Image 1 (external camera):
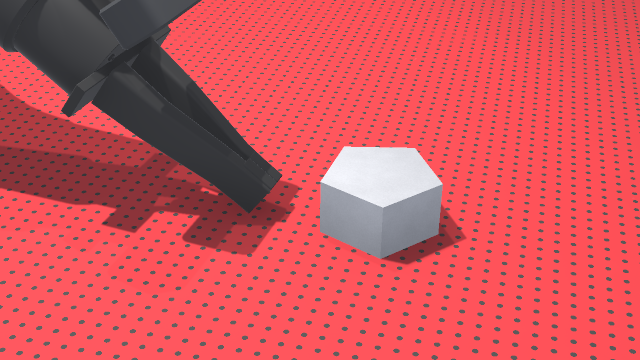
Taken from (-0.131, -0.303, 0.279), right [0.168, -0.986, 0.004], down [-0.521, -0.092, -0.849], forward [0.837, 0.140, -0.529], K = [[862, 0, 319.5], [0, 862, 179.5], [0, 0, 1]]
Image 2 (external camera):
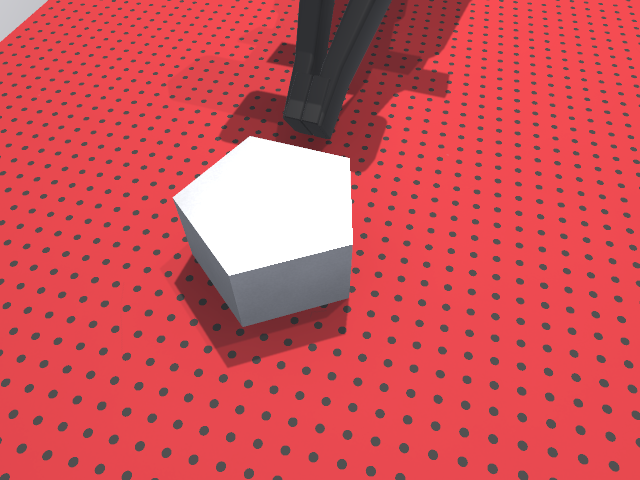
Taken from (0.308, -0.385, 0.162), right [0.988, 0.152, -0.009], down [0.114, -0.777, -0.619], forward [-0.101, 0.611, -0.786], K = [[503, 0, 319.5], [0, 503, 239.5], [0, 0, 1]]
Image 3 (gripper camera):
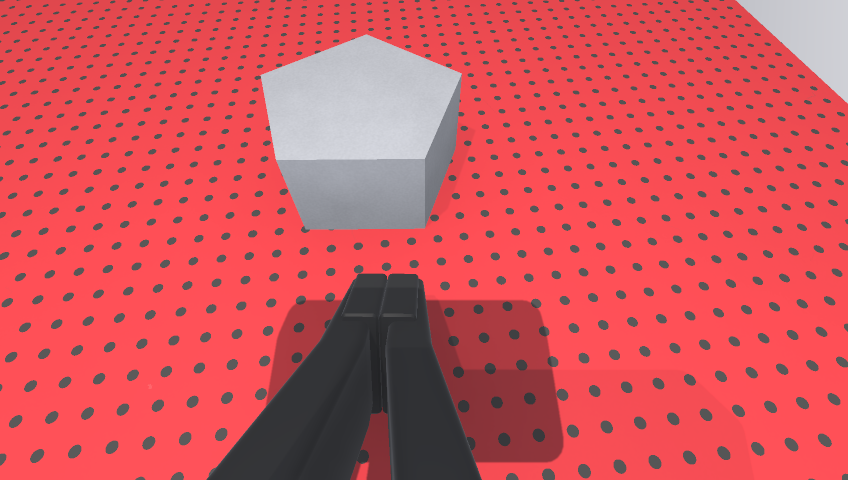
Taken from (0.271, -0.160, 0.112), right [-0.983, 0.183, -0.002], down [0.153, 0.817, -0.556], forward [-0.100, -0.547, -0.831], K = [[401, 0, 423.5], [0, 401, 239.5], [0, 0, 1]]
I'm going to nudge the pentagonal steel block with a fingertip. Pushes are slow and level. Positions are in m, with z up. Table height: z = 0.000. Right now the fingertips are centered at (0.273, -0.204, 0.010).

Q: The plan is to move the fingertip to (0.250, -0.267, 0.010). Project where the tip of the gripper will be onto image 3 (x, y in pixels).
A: (429, 143)

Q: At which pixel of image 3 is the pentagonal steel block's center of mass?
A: (365, 135)

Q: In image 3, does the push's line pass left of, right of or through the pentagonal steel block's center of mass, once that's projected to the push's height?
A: Right of it

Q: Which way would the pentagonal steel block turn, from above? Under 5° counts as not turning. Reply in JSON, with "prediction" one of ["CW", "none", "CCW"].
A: {"prediction": "CCW"}

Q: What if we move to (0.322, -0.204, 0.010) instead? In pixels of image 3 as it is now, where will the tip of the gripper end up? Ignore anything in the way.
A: (200, 350)

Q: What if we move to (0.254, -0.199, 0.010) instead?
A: (462, 319)
